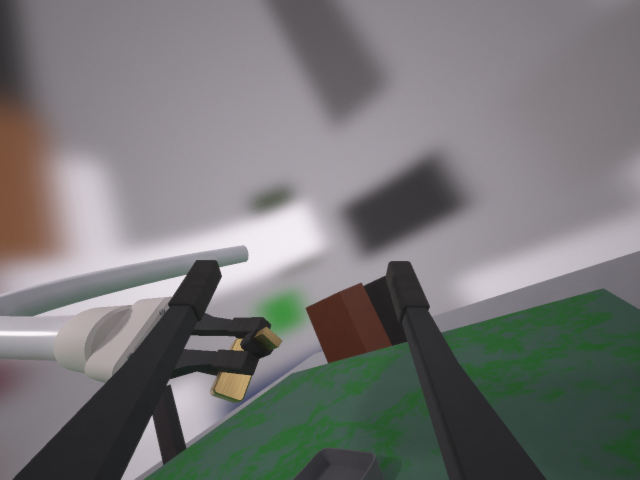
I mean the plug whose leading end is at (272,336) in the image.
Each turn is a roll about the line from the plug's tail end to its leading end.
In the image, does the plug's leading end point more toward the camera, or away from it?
Toward

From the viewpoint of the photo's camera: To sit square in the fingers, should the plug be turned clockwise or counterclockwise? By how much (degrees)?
Counterclockwise, 16.2°

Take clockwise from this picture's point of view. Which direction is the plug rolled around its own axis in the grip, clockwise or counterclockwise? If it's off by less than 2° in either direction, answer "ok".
Clockwise
